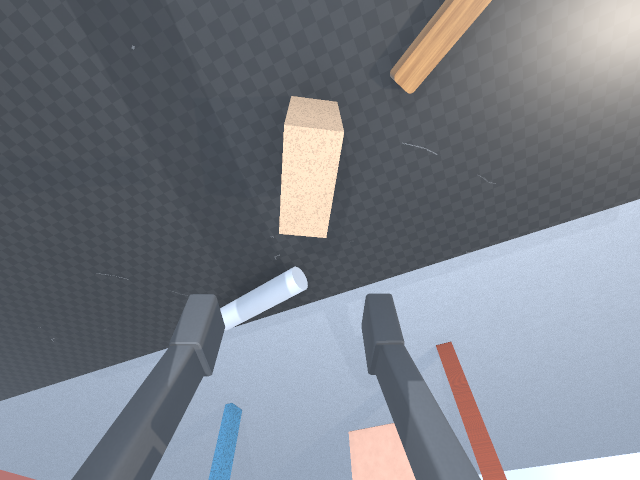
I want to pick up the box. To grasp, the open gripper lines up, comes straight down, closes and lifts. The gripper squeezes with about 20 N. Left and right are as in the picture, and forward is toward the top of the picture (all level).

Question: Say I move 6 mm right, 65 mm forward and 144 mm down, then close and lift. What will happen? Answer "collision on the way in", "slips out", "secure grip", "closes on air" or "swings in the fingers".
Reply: closes on air

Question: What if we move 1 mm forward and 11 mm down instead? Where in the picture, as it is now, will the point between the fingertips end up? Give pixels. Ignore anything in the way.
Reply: [293, 291]

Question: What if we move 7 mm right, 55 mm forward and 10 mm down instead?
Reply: [305, 190]

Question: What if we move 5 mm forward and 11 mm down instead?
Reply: [292, 285]

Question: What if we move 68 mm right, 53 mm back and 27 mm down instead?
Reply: [408, 330]
